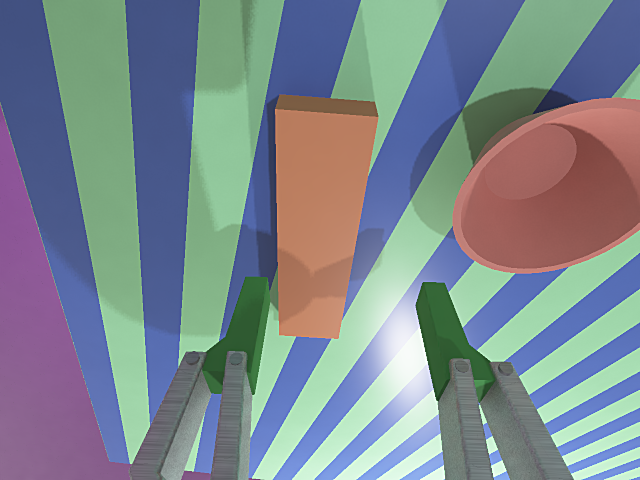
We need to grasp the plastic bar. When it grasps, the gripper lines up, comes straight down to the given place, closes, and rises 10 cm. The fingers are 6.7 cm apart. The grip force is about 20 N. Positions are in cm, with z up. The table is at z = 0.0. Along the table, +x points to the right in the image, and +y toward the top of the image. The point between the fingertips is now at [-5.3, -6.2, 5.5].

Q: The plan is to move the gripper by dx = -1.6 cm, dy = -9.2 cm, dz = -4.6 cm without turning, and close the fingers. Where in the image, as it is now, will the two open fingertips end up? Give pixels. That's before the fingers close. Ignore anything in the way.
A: [268, 323] and [361, 326]

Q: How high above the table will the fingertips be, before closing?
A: 0.8 cm

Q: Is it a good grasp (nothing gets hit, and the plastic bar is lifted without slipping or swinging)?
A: Yes.

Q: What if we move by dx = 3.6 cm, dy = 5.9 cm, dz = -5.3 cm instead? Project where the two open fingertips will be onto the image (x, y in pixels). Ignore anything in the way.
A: [351, 114] and [501, 118]

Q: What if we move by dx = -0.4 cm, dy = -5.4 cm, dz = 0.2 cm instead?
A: [270, 356] and [393, 361]

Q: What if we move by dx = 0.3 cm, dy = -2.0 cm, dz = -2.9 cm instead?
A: [285, 273] and [408, 276]
